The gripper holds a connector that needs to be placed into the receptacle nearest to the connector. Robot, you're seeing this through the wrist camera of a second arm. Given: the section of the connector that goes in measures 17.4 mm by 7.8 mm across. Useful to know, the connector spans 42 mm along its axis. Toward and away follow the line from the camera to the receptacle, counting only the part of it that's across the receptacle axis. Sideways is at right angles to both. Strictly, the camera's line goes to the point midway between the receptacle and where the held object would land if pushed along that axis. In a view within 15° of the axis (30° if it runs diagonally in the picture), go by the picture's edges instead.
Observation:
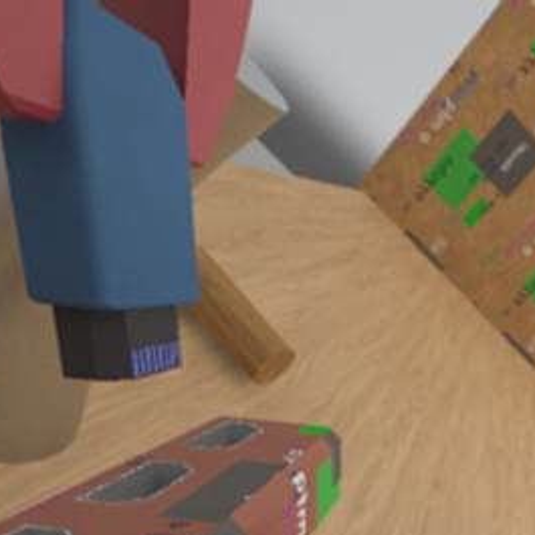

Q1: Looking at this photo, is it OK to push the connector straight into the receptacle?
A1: Yes. It's lined up and straight, so push it straight in.
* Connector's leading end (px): [133, 371]
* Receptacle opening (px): [145, 481]
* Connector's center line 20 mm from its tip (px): [115, 220]
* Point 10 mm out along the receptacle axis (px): [138, 418]
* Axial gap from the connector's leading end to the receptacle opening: 17 mm
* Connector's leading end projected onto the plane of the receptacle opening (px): [145, 481]
